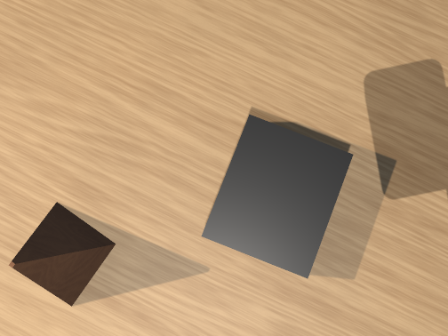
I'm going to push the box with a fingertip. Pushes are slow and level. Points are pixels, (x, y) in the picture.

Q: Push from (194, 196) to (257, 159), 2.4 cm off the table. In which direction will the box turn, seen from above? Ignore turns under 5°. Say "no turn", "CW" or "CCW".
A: CW

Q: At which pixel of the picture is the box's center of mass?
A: (276, 195)

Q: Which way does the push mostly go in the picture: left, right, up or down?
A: right
